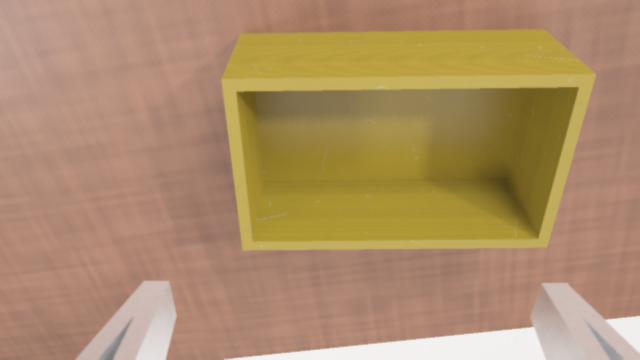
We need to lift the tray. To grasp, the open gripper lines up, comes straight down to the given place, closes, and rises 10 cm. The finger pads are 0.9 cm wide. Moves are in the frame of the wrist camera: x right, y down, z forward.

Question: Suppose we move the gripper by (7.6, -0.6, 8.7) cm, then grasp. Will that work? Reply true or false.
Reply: false
